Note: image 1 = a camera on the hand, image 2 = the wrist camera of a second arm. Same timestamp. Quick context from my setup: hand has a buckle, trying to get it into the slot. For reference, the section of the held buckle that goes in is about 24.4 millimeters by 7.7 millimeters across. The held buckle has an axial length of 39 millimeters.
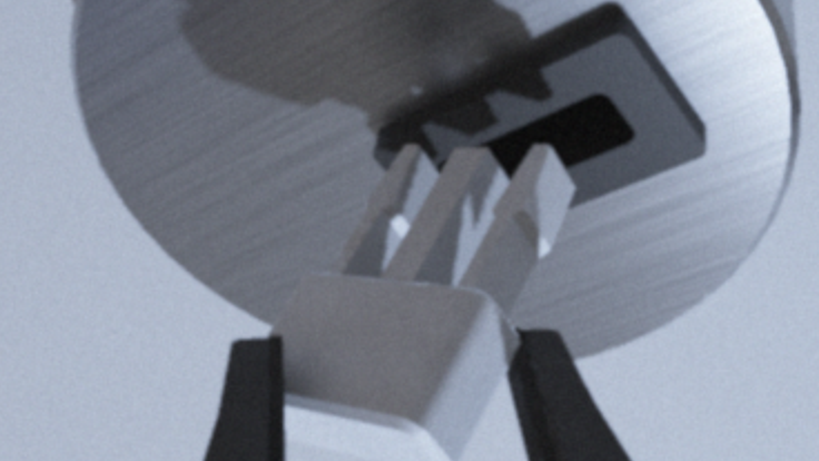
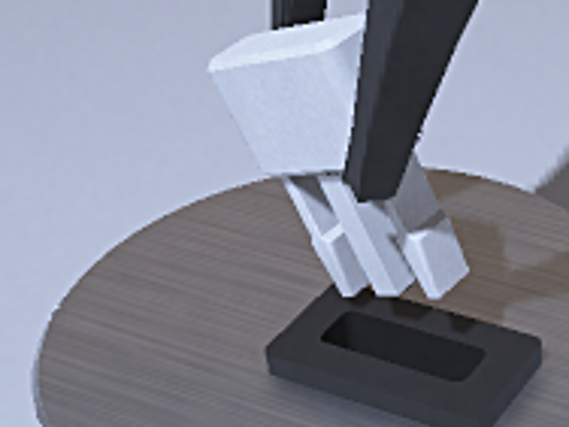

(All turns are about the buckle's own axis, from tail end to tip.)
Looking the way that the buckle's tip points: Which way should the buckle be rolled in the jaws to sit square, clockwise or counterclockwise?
Clockwise
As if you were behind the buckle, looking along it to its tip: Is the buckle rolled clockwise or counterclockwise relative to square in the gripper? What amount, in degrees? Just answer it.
36 degrees counterclockwise
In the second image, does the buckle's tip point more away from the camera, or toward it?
Away
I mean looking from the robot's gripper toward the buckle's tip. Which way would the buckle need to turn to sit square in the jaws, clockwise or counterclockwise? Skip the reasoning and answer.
Clockwise
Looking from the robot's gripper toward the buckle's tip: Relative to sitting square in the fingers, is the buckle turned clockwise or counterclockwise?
Counterclockwise
